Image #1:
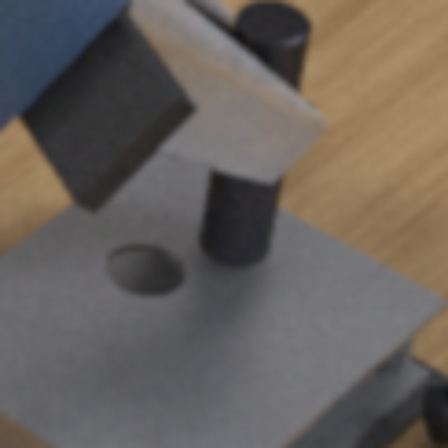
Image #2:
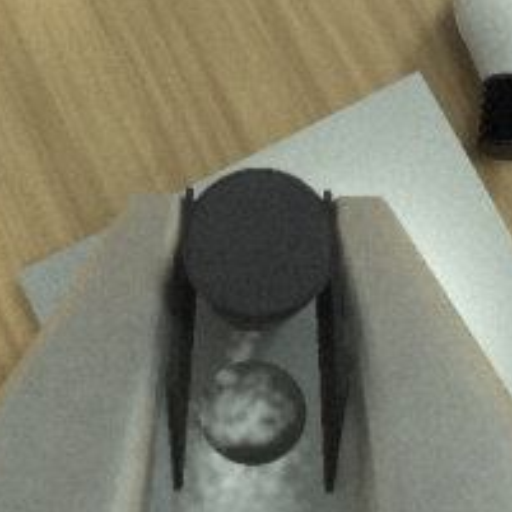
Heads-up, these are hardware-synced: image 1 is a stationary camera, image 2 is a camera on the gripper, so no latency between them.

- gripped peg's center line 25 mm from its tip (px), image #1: [251, 146]
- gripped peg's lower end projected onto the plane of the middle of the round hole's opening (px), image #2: [254, 285]
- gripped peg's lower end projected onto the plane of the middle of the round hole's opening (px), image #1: [233, 251]
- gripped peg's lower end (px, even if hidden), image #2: [255, 285]
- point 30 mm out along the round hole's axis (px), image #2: [254, 429]
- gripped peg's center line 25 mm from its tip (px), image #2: [256, 271]

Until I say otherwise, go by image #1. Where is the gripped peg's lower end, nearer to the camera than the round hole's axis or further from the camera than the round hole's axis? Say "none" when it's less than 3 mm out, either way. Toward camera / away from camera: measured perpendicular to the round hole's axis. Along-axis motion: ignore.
further
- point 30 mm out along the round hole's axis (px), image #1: [165, 149]

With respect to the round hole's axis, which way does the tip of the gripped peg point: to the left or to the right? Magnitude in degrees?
0°

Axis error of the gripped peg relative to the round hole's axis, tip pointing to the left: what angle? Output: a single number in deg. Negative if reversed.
0
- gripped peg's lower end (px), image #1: [234, 245]
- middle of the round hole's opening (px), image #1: [145, 270]
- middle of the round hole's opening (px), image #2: [253, 413]
